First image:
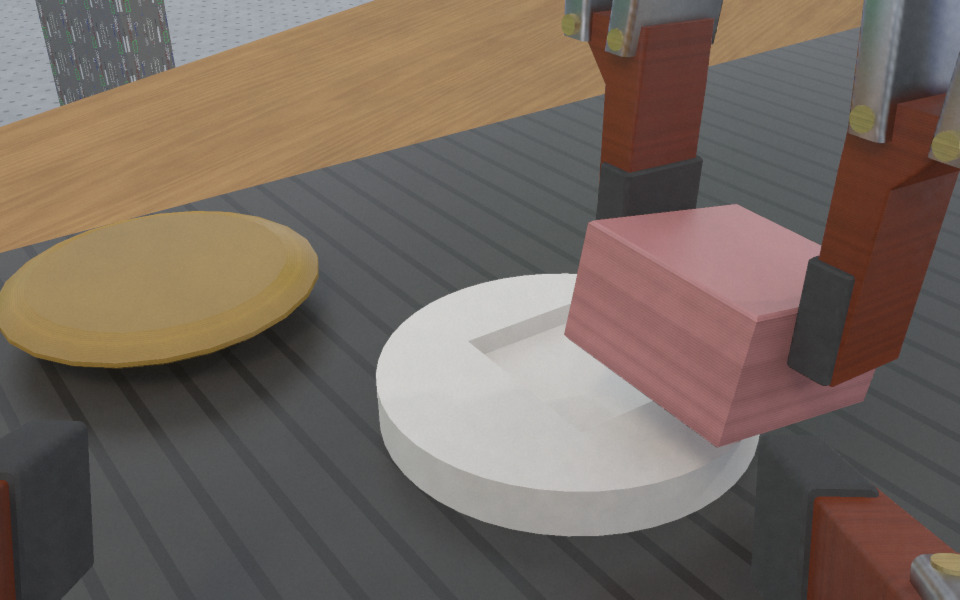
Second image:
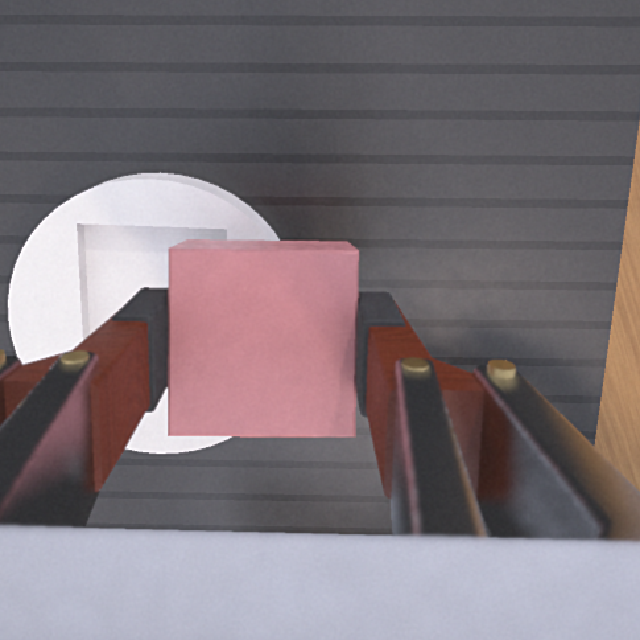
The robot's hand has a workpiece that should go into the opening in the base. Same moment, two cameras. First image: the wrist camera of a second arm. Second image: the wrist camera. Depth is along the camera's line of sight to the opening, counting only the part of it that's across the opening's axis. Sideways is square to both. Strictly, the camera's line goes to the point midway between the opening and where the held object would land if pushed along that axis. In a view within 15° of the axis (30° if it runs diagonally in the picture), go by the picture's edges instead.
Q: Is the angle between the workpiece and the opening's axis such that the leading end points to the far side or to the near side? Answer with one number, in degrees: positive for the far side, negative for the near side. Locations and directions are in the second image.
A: 11
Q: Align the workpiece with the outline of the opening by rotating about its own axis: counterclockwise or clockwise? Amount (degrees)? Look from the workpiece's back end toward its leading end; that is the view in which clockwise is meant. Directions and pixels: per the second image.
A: 1 degree clockwise
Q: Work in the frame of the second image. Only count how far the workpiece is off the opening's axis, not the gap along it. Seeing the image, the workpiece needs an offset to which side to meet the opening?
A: The left
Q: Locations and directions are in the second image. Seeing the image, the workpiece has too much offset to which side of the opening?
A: The right
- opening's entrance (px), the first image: (596, 353)
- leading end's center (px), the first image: (710, 370)
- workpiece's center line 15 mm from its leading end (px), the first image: (728, 309)
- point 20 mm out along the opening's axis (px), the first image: (599, 284)
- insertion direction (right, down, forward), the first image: [0.02, 0.87, 0.50]
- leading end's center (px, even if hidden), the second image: (266, 319)
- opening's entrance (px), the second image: (153, 297)
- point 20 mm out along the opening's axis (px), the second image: (134, 322)
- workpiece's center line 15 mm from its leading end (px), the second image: (264, 331)
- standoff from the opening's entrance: 15 mm
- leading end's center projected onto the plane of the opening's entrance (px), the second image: (270, 300)
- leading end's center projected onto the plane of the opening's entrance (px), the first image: (704, 425)
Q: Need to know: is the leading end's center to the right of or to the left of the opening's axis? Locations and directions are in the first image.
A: right
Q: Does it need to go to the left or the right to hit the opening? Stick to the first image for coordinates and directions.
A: left
